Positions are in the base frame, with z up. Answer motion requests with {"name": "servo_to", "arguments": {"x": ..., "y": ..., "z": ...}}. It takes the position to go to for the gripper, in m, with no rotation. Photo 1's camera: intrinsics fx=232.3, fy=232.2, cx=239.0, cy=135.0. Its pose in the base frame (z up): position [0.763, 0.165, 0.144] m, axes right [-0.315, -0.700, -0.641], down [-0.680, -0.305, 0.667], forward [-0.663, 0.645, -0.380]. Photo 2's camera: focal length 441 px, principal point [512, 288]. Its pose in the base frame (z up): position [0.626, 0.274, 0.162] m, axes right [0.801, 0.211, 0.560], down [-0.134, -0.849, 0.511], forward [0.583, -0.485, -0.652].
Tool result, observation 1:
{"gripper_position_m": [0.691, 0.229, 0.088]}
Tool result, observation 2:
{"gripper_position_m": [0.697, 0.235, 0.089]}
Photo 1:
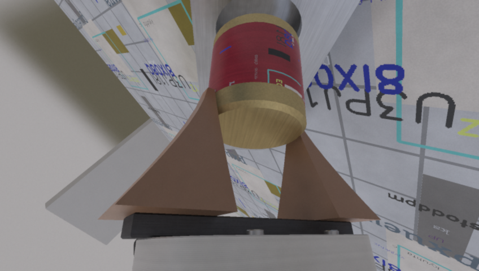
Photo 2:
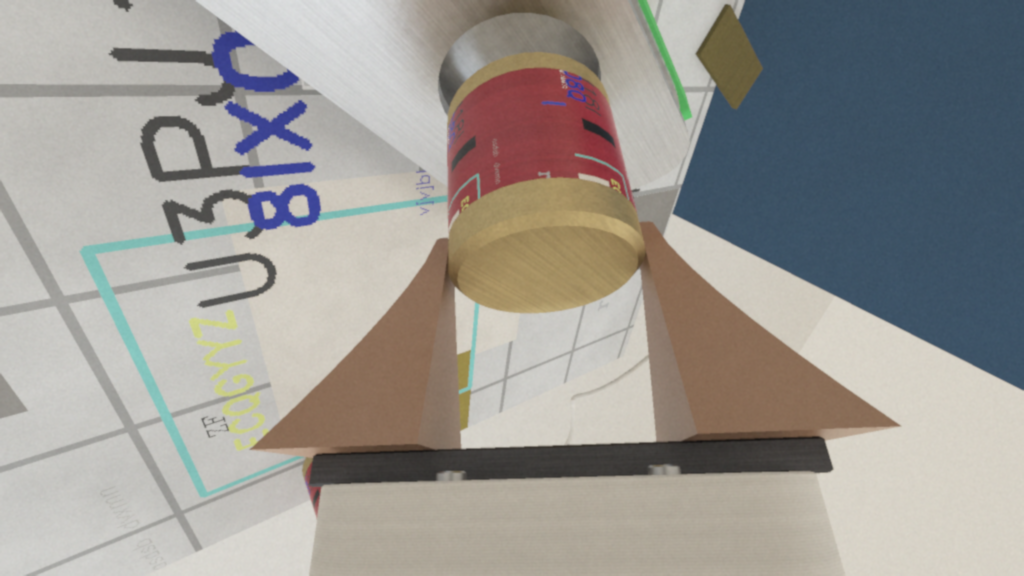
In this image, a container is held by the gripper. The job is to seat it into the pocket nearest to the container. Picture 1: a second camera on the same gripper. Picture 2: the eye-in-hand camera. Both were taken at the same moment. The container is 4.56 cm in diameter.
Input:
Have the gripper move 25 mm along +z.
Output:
{"name": "servo_to", "arguments": {"x": 0.697, "y": 0.235, "z": 0.114}}
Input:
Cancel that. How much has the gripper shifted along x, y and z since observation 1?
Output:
[0.006, 0.006, 0.001]
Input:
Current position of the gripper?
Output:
[0.697, 0.235, 0.089]
